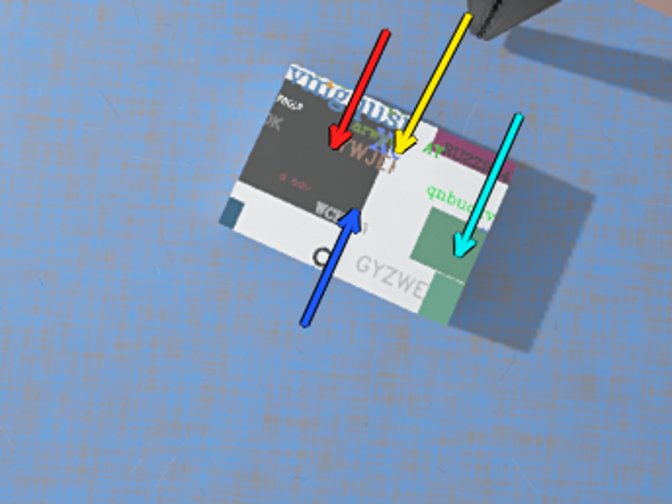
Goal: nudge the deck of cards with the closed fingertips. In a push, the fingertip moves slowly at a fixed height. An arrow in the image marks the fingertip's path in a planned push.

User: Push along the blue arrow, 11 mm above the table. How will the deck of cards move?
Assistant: It slides along with almost no turn.
